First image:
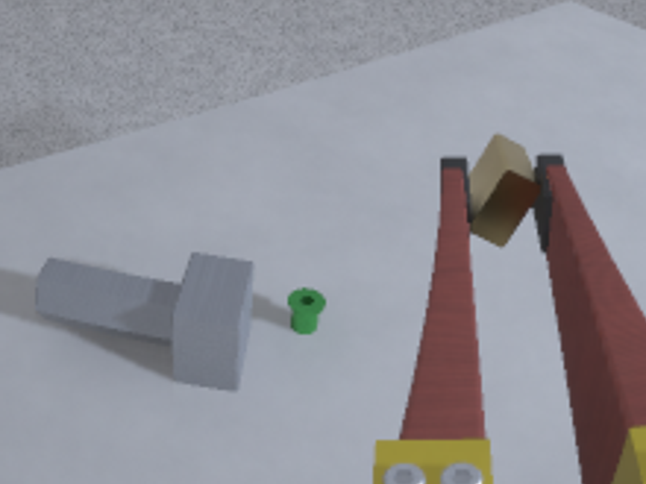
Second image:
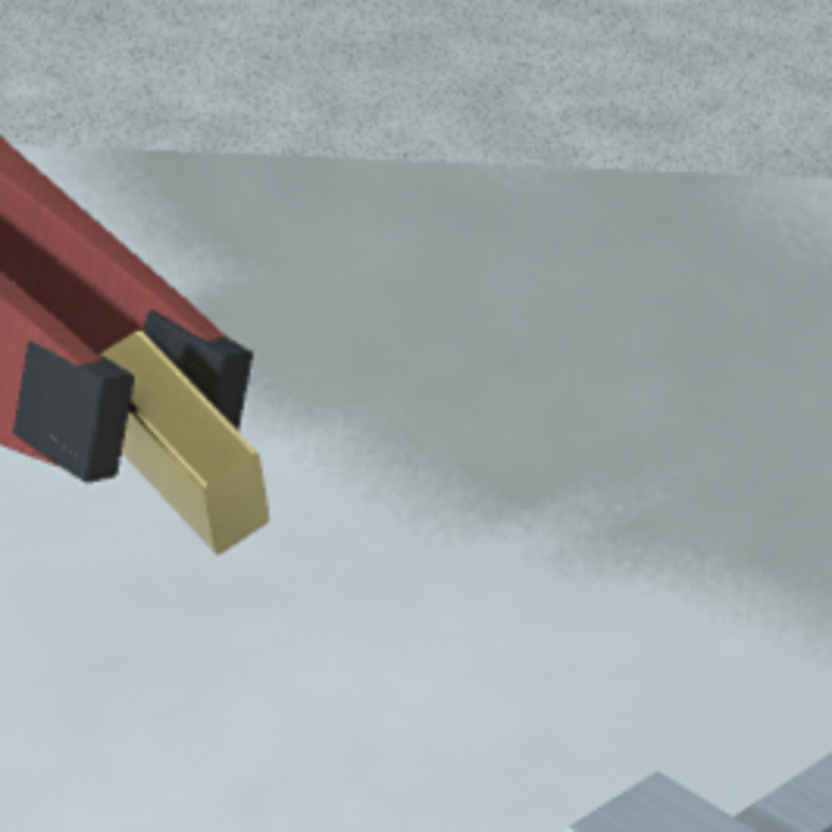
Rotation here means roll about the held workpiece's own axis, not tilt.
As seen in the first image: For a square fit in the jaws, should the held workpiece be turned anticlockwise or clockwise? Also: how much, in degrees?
anticlockwise, 30°
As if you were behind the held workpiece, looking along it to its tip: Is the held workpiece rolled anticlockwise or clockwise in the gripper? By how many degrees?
clockwise, 30°
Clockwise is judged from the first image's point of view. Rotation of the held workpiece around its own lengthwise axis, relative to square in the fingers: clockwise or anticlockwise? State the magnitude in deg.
clockwise, 30°
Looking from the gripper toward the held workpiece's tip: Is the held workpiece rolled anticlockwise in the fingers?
no
